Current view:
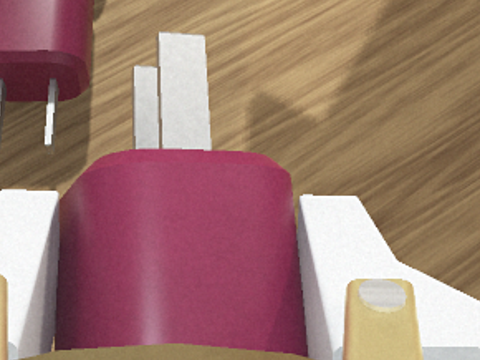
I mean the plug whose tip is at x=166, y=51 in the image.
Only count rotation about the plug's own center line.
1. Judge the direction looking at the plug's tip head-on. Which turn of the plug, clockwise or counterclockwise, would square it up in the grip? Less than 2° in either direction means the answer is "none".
clockwise

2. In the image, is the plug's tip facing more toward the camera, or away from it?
away

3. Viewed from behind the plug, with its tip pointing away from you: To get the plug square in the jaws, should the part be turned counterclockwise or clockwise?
counterclockwise
